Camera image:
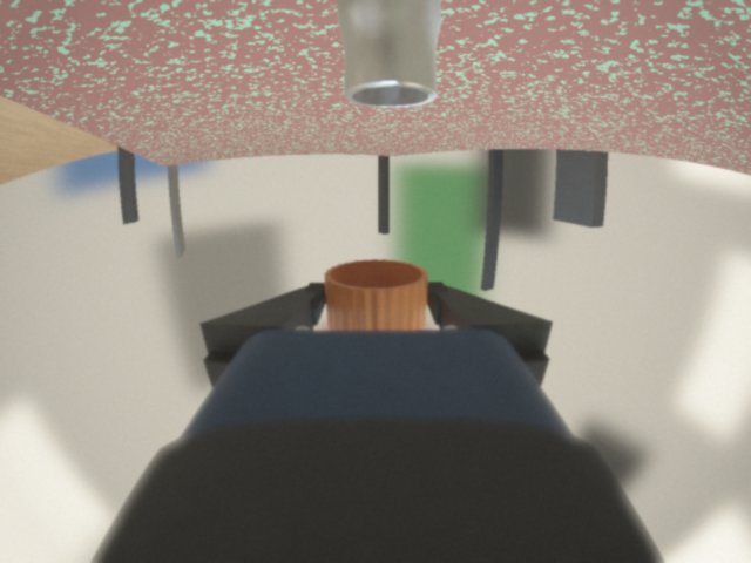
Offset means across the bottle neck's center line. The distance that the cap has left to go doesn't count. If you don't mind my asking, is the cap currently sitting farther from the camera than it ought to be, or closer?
closer
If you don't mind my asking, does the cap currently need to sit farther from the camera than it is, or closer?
farther
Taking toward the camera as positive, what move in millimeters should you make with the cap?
-4.3 mm
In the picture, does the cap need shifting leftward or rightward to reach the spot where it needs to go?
It needs shifting rightward.
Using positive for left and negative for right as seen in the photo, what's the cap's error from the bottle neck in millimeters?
+6.1 mm
